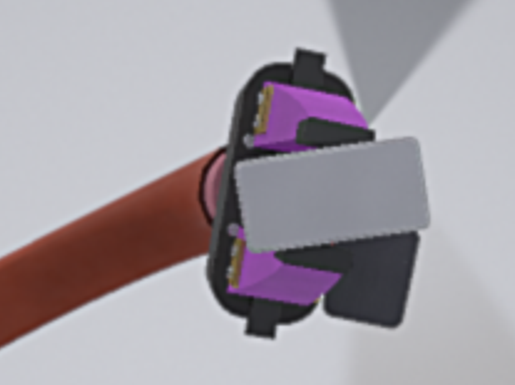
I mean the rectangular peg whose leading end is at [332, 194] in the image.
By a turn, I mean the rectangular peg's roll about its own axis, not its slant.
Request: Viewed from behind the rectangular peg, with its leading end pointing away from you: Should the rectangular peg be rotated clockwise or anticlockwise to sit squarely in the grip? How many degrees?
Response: 19.1° anticlockwise
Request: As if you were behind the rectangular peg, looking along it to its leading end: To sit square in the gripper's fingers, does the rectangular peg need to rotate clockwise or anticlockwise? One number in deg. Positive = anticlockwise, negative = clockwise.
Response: 19.1
